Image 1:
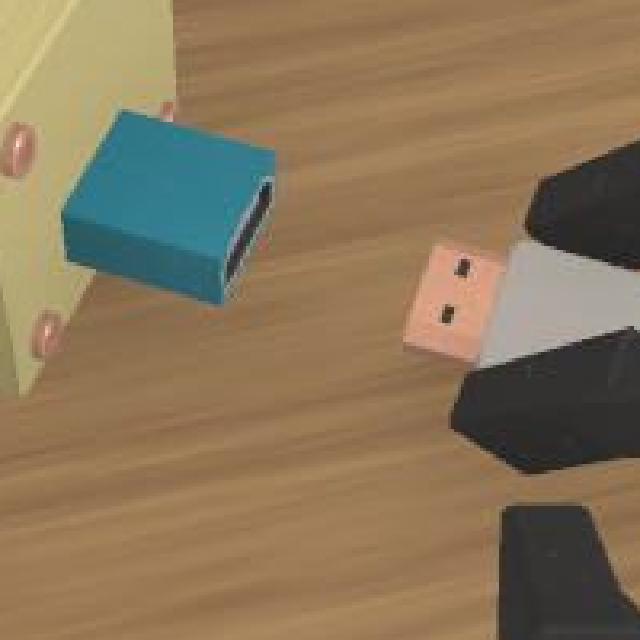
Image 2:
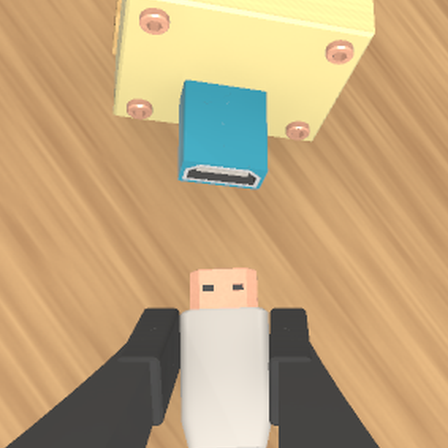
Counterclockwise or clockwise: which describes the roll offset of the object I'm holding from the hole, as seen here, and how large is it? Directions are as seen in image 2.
Counterclockwise, 15.3°.
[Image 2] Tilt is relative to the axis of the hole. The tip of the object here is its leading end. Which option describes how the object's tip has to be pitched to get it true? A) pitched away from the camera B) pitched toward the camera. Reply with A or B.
A
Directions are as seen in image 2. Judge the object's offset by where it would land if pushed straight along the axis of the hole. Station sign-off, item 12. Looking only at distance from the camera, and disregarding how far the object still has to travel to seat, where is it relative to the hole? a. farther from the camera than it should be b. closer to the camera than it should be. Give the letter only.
a
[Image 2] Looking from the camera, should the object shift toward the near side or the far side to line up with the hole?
Near side
